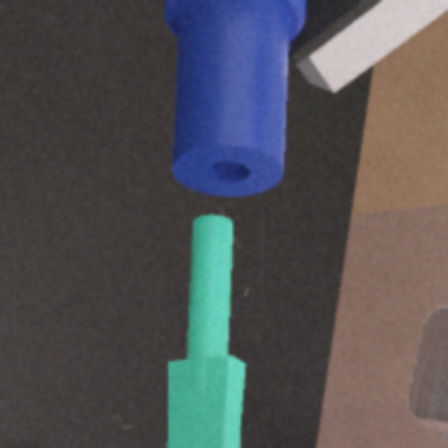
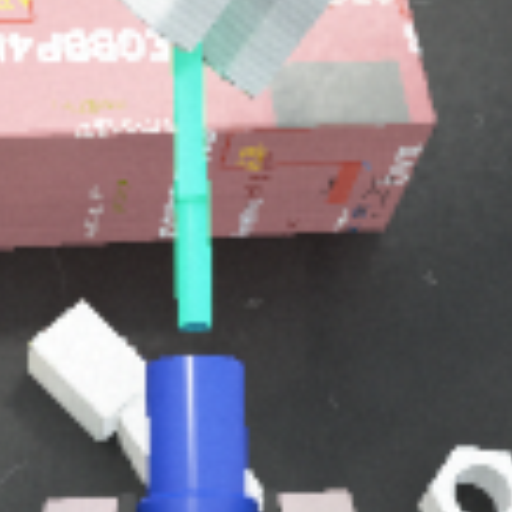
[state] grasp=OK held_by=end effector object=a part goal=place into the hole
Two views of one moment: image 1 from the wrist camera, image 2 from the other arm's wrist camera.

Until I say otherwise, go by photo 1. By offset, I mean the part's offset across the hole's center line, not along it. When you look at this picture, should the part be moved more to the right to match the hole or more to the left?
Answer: right

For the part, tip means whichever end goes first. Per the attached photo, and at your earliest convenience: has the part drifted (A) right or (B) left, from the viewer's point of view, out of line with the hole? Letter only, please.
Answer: B

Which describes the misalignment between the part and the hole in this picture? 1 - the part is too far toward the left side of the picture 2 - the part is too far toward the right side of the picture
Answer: 1
